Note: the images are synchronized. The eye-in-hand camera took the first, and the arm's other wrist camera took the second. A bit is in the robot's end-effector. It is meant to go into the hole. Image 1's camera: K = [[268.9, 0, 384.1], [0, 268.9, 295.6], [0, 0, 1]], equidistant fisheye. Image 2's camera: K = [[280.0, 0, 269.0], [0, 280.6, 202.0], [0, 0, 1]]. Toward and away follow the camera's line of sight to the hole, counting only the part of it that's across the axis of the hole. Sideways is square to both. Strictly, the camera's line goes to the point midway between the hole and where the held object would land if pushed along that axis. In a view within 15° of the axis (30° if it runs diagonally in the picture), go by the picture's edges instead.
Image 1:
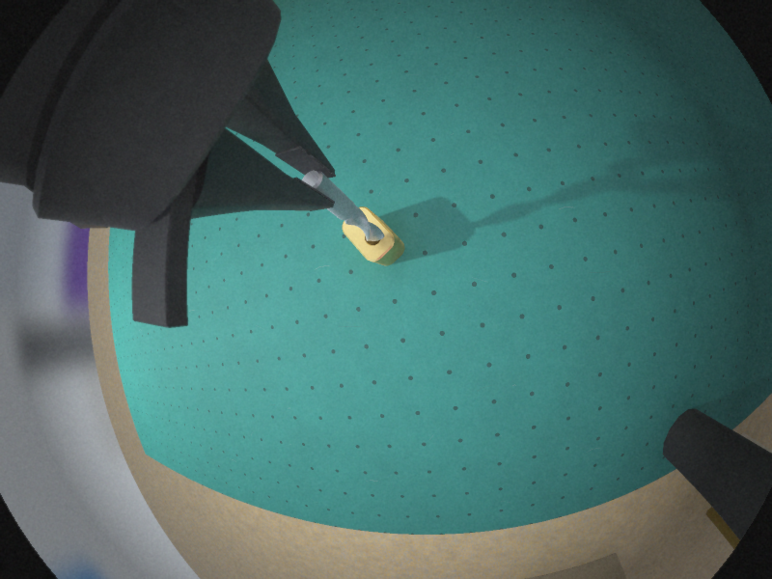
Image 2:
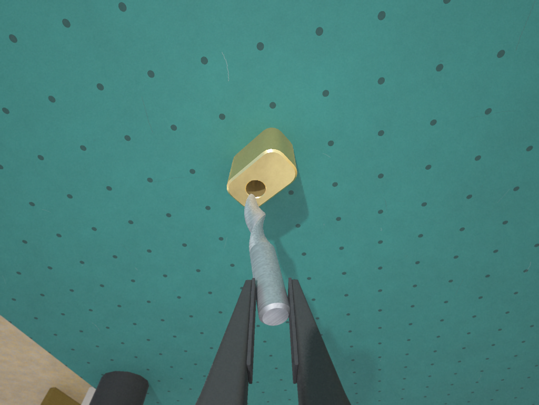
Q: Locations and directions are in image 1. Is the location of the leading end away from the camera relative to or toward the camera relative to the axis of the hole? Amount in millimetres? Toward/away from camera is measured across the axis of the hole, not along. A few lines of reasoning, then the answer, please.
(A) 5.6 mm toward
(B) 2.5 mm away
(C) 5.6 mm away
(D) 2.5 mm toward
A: Image 1: leading end at (376, 237), hole at (373, 237)
Image 2: leading end at (252, 202), hole at (255, 189)
Let g be the gap along the axis, d the offset away from image 1's camera, and s the offset downward in image 1
s ≈ -1.2 mm
In image 1 it looks -2.4 mm out along the axis: 0.38 g + 0.93 d + 0.01 s = -2.4
In image 2 it looks 8.6 mm out along the axis: 0.53 g - 0.75 d - 0.39 s = 8.6
Solving: g = 7.4 mm, d = -5.6 mm
So: A

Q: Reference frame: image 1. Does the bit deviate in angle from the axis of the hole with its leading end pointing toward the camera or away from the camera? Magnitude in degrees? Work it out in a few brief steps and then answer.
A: If it were straight, the bit would be seen about 22° from end-on
It's seen about 30° from end-on
Its rear end leans 30 - 22 = 8° away from the camera, so its leading end points toward the camera
So: toward, 8°
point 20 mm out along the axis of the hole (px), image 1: (363, 231)
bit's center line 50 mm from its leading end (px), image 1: (345, 209)
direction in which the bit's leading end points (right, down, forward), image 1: [0.34, 0.14, 0.93]
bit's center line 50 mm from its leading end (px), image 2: (262, 253)
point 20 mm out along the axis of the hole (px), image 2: (254, 207)
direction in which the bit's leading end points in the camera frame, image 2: [-0.15, -0.51, 0.85]
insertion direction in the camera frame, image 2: [0.00, -0.57, 0.82]
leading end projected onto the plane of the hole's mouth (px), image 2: (252, 196)
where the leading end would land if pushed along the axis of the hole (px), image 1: (379, 239)

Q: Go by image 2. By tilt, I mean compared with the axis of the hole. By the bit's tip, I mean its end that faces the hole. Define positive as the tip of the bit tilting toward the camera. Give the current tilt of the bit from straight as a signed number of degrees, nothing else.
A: -5

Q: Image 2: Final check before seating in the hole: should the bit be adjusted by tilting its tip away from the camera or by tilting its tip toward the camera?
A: It should be adjusted by tilting its tip 5° toward the camera.
